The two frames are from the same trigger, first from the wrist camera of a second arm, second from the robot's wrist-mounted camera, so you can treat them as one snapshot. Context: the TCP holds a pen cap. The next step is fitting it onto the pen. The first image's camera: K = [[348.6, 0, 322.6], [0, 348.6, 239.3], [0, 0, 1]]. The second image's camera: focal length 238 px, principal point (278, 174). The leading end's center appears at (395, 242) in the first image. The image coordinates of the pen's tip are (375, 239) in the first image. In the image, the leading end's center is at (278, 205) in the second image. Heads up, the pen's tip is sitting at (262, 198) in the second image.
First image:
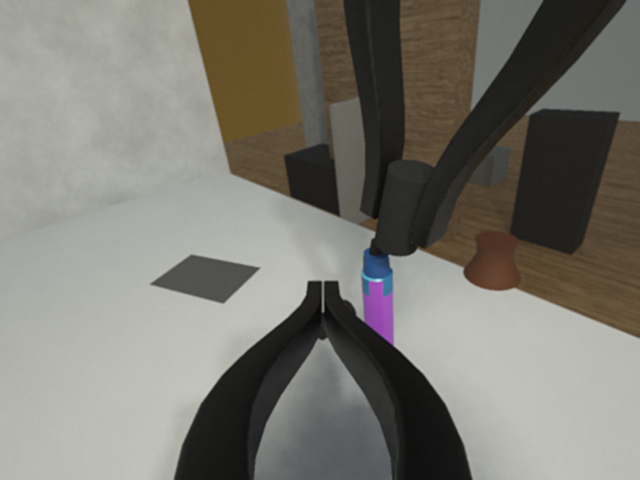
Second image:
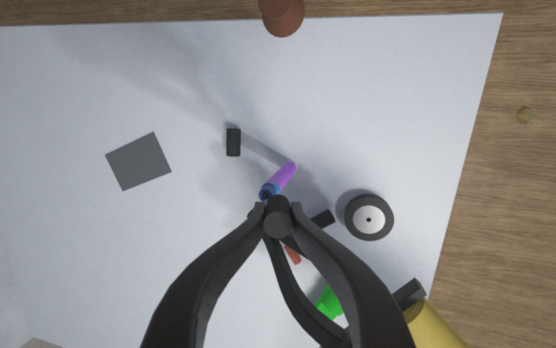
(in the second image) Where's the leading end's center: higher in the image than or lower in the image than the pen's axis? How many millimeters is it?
lower, 2.7 mm

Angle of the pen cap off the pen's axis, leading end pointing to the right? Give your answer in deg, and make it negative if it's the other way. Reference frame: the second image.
-13.7

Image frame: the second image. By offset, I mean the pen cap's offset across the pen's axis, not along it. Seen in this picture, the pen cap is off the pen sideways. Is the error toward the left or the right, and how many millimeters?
Toward the right, 13.0 mm

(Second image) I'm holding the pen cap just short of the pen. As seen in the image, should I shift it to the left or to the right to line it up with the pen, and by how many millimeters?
To the left, 13.0 mm
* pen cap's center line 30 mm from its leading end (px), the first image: (411, 176)
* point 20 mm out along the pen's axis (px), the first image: (373, 197)
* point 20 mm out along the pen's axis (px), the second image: (253, 208)
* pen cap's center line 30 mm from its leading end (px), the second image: (278, 223)
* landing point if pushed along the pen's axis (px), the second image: (279, 203)
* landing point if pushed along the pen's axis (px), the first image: (395, 251)

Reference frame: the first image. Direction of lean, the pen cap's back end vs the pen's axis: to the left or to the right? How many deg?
right, 11.1°

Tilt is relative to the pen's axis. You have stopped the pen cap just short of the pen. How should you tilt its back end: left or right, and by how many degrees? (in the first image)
Left, 11.1°
